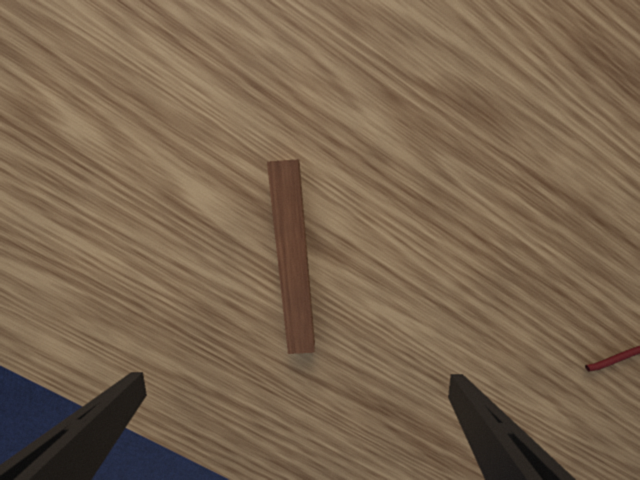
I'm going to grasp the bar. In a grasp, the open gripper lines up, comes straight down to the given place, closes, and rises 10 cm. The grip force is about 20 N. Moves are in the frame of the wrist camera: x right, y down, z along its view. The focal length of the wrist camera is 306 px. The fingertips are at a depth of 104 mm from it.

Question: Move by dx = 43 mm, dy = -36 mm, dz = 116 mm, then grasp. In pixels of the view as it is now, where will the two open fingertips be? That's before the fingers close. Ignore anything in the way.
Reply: [296, 258] and [440, 258]

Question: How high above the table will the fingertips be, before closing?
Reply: 5 mm

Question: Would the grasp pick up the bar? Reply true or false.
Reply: false

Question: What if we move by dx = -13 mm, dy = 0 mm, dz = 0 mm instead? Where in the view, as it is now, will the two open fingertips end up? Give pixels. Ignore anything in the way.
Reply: [107, 383] and [411, 385]

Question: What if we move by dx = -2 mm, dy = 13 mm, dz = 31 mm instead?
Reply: [180, 379] and [414, 380]

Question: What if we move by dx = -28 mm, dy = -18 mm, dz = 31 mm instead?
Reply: [121, 309] and [355, 310]

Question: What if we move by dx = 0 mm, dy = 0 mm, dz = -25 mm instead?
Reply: [90, 429] and [490, 433]
